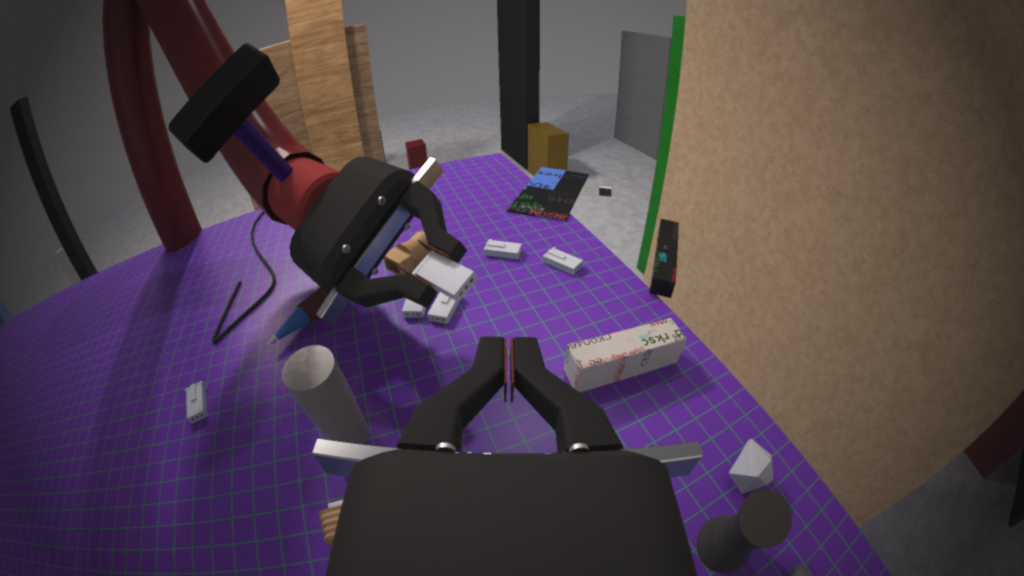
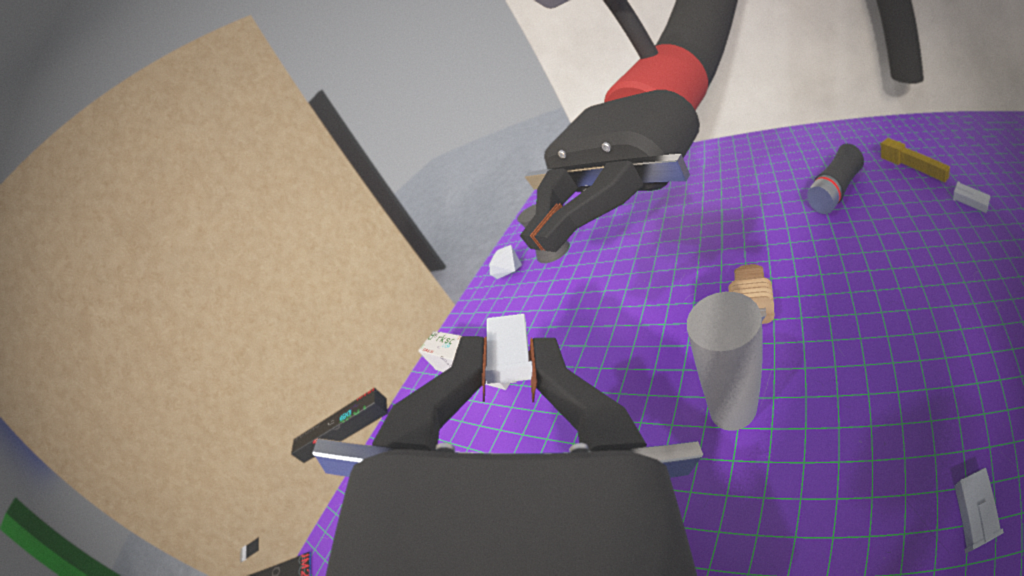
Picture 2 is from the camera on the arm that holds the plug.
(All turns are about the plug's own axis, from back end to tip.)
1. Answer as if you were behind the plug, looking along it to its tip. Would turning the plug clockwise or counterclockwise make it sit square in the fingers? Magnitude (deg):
Clockwise, 10°
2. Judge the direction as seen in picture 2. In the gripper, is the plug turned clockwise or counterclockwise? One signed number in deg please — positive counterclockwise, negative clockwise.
10
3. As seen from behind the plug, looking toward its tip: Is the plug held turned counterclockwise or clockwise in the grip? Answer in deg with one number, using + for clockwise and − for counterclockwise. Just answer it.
-10
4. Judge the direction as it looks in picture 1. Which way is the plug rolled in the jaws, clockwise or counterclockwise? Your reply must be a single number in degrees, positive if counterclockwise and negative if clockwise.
-10
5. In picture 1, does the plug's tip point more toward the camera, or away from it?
Toward
